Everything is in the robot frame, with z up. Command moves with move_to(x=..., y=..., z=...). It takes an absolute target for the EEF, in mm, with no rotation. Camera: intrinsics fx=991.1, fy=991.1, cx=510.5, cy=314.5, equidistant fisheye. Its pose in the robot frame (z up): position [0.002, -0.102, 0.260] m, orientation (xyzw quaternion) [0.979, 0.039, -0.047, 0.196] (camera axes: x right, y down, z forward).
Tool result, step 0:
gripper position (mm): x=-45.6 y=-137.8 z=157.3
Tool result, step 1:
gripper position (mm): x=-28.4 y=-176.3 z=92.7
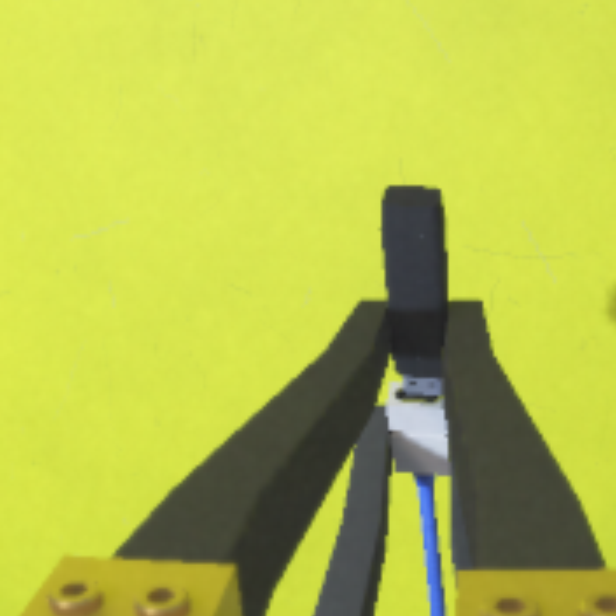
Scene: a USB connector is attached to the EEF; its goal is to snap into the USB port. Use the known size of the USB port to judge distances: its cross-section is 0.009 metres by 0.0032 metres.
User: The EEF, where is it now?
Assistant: x=-28.4 y=-176.3 z=92.7
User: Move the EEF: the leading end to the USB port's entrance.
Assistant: move_to(x=-30.5, y=-180.1, z=87.8)
